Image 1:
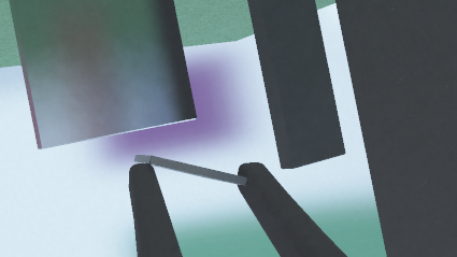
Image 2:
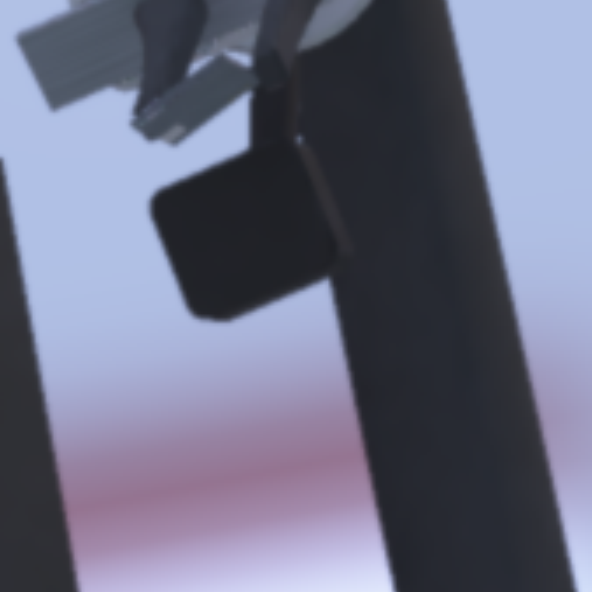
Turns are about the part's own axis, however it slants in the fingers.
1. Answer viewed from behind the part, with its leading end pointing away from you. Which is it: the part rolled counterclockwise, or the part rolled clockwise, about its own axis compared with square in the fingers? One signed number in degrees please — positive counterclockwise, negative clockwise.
-13.5
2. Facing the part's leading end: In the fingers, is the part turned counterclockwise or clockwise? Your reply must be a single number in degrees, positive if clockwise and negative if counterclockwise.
-13.5
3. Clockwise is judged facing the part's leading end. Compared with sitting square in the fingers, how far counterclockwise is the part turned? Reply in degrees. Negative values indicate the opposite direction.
13.5
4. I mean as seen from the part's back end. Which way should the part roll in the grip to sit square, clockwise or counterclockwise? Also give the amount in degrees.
Counterclockwise, 13.5°
